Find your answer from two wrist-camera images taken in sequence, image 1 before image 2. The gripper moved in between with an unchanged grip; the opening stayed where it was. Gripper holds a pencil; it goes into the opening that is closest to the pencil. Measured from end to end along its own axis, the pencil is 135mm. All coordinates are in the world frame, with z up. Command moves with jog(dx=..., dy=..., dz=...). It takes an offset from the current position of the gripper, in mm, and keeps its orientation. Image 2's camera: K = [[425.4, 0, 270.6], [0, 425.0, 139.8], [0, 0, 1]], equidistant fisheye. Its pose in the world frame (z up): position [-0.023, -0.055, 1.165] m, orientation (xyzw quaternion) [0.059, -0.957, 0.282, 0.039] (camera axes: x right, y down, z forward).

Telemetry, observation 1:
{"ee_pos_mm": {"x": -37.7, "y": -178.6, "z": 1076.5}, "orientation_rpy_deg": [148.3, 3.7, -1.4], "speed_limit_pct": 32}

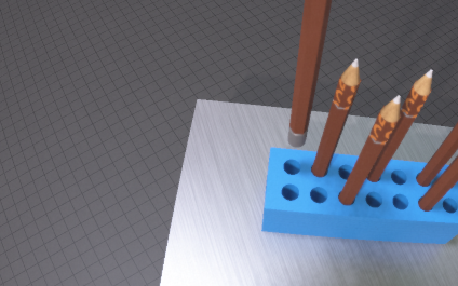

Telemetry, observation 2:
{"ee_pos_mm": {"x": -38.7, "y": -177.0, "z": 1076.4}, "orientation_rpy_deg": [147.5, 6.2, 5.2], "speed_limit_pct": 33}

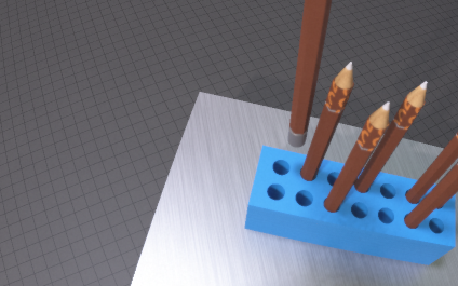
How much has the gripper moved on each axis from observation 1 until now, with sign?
{"x": -1.0, "y": 1.6, "z": -0.1}
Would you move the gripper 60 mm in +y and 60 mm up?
jog(dx=0.0, dy=60.0, dz=60.0)
